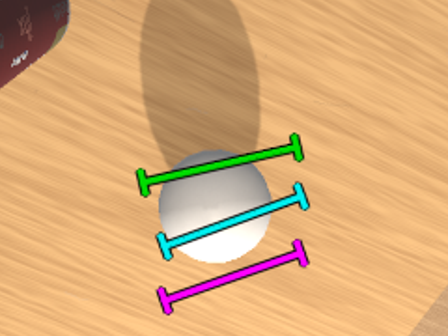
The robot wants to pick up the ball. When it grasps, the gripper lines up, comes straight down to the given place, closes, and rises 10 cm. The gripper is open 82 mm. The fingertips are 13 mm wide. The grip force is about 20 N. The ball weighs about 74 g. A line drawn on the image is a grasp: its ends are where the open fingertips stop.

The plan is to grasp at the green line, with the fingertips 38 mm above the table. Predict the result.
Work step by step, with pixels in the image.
Open fingertips: (143, 182) and (296, 147)
Way in: clear.
The fingers overlap it by 17 mm from their tips.
They only catch its edge, so the first finger pushes it aside.
Answer: A finger catches its edge, and pushes it aside.
